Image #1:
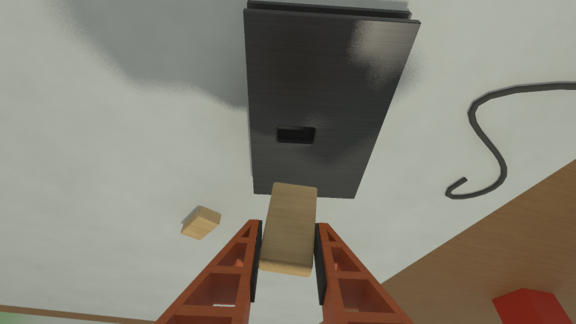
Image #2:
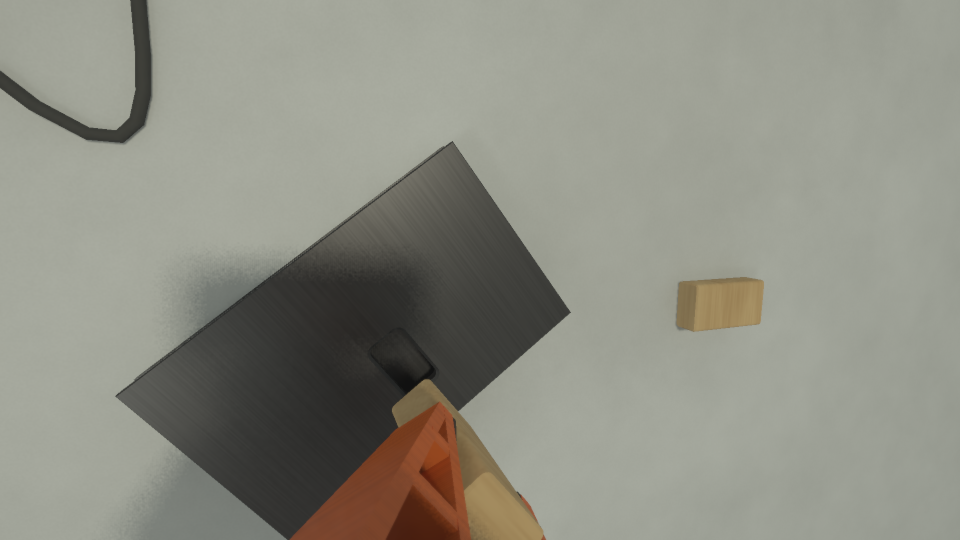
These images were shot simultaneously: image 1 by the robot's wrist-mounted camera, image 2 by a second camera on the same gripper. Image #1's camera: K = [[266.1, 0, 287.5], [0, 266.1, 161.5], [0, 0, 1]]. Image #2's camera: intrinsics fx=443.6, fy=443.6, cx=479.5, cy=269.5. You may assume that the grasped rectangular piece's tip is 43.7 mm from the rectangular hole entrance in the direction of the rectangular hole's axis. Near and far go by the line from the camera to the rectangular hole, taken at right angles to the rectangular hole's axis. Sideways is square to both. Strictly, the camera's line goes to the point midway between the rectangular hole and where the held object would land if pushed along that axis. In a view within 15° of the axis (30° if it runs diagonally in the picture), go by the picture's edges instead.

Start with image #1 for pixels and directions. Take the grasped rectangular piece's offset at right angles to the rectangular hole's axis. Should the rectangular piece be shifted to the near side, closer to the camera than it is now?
Yes
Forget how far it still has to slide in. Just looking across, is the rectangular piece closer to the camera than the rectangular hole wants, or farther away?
farther away
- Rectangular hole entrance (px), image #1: (295, 136)
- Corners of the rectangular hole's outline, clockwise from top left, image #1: (277, 126), (316, 128), (313, 145), (276, 143)
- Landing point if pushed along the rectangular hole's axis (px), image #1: (294, 137)
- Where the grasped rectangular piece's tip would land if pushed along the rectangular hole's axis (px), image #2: (407, 363)
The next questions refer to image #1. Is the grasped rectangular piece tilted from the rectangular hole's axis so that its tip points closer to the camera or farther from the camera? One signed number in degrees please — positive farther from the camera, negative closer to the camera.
-1
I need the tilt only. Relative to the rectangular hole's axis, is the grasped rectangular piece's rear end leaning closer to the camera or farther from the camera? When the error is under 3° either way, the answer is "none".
none
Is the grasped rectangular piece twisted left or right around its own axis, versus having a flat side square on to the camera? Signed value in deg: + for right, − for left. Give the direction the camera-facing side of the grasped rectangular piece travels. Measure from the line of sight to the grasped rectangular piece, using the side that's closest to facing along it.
0
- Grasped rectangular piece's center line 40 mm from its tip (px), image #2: (493, 526)
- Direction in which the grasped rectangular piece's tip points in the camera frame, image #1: [0.12, -0.72, 0.69]
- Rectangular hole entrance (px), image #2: (404, 363)
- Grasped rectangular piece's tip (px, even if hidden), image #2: (432, 418)
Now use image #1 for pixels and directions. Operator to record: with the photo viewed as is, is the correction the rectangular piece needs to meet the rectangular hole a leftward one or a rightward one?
Rightward
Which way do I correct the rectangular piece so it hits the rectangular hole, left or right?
right
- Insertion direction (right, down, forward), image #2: [-0.30, -0.14, 0.94]
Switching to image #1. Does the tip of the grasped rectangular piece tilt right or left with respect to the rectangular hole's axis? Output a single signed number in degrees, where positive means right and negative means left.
6
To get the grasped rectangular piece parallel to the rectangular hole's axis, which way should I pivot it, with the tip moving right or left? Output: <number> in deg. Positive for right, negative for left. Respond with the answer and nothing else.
-6
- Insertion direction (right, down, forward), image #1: [0.02, -0.71, 0.71]
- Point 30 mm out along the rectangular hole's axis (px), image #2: (419, 398)
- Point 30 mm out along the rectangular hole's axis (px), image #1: (296, 170)
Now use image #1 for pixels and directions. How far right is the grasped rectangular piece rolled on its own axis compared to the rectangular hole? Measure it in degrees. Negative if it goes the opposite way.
0
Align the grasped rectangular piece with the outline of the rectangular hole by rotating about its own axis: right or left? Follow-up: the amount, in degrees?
0°
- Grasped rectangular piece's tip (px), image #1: (294, 191)
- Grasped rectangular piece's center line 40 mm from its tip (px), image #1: (284, 267)
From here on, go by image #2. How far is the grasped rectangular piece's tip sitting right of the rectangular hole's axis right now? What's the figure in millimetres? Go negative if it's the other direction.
1.2
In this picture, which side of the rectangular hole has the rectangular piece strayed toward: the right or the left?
It has strayed toward the right.
